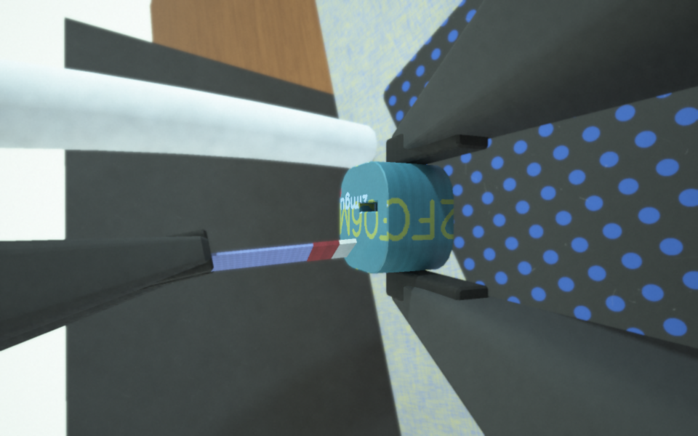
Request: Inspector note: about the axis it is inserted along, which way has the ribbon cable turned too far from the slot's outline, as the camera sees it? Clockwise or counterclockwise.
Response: counterclockwise

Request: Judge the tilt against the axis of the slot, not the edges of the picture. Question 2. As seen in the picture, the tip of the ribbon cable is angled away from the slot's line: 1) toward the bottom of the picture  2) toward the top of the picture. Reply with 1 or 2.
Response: 2

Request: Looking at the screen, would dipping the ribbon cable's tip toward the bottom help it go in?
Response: Yes

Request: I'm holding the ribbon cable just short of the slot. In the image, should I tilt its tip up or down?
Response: Down

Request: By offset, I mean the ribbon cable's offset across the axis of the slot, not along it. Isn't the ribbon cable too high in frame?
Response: No

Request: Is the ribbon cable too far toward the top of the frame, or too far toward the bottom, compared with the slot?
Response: Too far toward the bottom

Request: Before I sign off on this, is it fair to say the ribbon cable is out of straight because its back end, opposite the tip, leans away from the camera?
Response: Yes

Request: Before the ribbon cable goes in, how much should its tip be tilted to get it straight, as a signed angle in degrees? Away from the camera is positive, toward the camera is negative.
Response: +3.8°

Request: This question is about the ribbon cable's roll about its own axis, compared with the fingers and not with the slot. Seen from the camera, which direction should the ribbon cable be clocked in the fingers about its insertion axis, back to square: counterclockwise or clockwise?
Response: clockwise

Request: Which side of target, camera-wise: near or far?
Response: Far.
